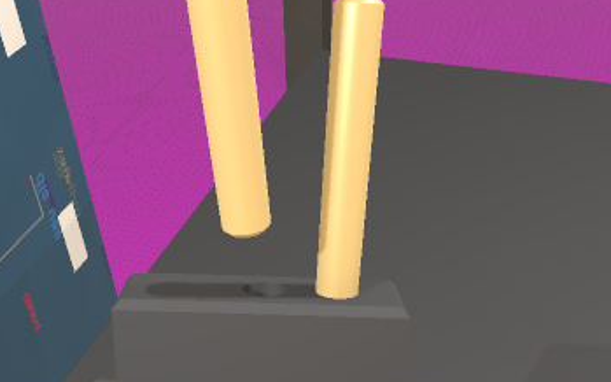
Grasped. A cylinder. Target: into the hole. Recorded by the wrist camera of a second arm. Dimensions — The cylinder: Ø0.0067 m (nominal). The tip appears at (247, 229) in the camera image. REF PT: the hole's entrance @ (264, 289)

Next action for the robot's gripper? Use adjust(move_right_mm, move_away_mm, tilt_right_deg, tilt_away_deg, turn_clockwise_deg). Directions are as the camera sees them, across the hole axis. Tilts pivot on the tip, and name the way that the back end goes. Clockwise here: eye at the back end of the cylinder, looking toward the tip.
adjust(2.7, 12.1, 8, 11, 0)
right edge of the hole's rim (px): (285, 289)
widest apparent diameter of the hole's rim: 43 px
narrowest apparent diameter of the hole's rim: 14 px
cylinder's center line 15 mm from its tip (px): (231, 113)
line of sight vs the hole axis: 72 degrees
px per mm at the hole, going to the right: 6.3
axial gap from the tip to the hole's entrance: 12.4 mm
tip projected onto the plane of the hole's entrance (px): (245, 316)
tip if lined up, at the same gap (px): (266, 209)
